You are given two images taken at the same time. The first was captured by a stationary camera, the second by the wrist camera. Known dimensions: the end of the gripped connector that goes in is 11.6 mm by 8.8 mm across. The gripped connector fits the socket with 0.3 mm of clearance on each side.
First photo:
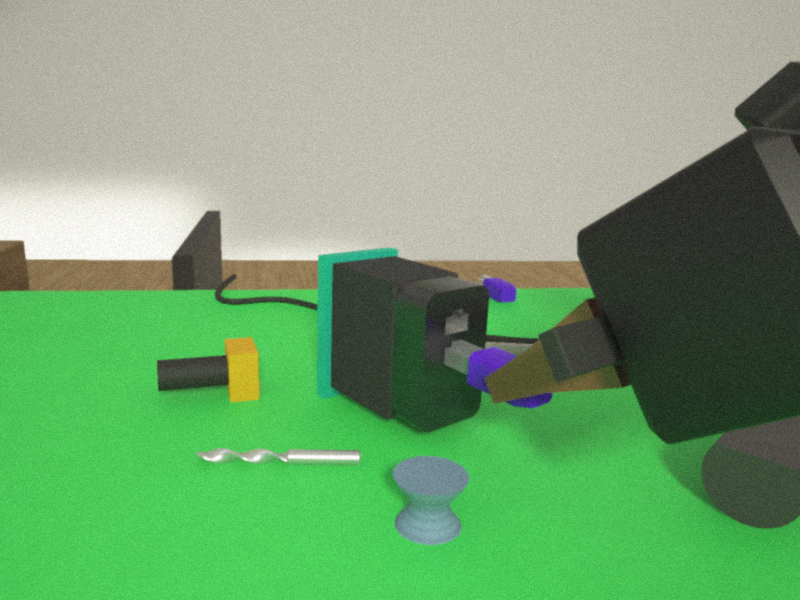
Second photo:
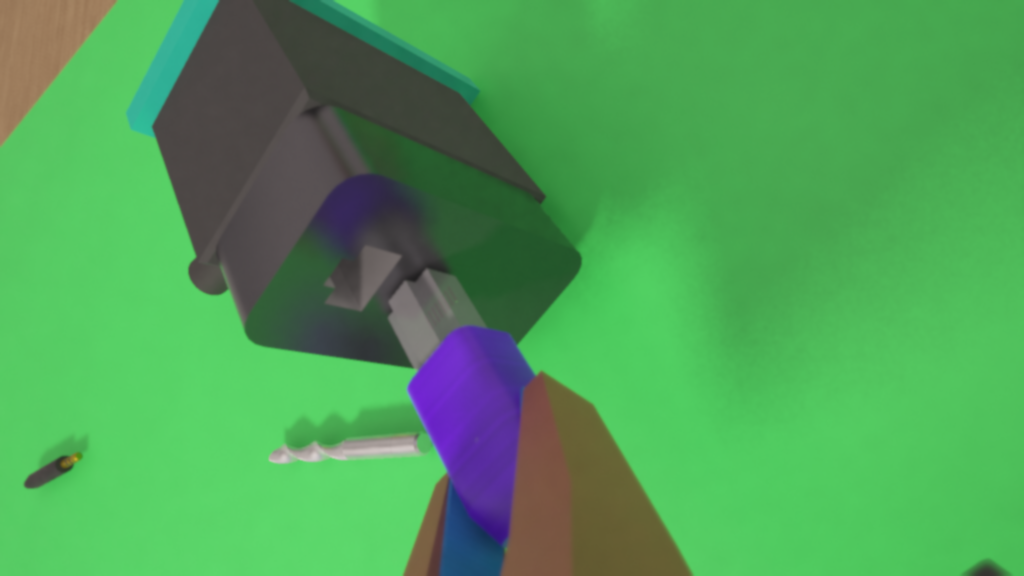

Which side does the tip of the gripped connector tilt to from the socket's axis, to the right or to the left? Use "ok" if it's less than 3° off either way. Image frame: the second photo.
ok

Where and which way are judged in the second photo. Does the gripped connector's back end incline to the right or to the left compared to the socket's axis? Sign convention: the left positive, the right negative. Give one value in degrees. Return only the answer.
0.8

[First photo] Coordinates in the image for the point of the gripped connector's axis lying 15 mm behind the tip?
x=481, y=365

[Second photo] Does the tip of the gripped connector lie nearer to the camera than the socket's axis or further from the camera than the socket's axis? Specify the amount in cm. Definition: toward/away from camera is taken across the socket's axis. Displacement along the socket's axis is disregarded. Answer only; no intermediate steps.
1.02 cm further

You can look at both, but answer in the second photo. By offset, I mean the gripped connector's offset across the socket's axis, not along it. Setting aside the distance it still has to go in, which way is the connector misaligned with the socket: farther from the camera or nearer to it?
Farther

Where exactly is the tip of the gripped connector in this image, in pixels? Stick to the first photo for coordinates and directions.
x=455, y=353

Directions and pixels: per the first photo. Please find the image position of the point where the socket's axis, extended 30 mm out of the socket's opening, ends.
x=515, y=344

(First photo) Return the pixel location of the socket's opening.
x=456, y=323

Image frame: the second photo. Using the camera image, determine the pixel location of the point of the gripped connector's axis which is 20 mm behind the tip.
x=471, y=385

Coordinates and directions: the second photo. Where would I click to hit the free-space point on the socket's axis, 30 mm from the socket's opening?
x=441, y=425

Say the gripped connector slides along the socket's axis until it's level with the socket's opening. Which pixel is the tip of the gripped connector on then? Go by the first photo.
x=454, y=353

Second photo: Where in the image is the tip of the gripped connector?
x=421, y=296

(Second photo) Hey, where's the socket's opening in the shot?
x=363, y=279

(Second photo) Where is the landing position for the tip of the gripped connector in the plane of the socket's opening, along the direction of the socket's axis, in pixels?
x=420, y=294

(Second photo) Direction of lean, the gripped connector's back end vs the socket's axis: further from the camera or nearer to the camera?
further

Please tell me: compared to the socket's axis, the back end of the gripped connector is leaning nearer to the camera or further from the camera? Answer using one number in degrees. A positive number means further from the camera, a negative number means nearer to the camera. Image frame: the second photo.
1.5

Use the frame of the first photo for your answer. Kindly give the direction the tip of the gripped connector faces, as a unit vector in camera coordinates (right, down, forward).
[-0.62, -0.24, 0.75]

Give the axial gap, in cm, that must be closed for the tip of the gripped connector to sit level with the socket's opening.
0.03 cm

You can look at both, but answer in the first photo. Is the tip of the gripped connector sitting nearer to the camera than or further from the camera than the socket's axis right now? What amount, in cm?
0.49 cm further

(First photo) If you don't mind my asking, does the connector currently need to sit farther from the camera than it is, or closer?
closer

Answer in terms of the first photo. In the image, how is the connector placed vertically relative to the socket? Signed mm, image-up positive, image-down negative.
-11.2 mm

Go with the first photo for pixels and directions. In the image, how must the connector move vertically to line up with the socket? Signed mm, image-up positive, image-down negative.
+11.2 mm
